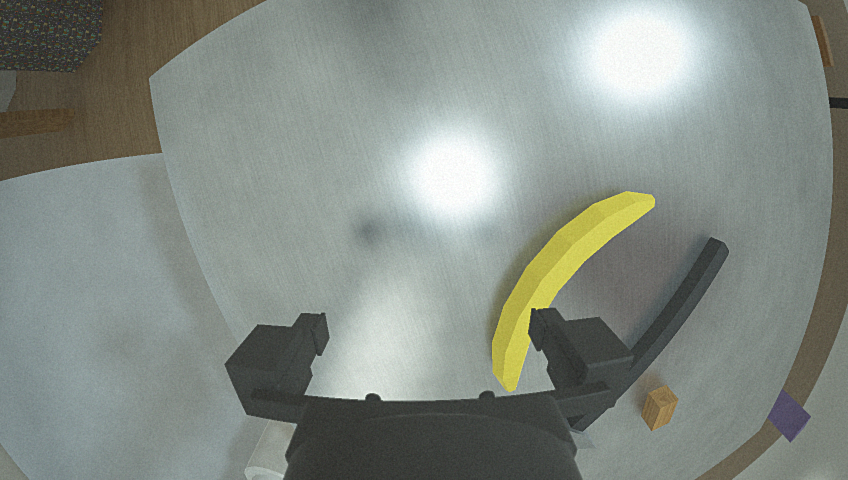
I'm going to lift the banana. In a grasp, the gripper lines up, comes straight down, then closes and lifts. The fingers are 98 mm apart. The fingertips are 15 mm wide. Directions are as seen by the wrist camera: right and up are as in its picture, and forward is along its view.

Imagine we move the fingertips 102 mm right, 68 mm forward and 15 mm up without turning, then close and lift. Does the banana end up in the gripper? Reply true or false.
true

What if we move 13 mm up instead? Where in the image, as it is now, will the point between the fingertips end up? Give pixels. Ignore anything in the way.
(428, 299)

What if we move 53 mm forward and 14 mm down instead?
(427, 324)

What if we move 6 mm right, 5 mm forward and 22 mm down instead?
(440, 365)

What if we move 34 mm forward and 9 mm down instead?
(427, 325)

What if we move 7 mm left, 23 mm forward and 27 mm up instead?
(415, 264)

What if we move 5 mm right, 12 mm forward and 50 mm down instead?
(437, 405)

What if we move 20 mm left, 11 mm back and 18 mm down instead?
(385, 370)
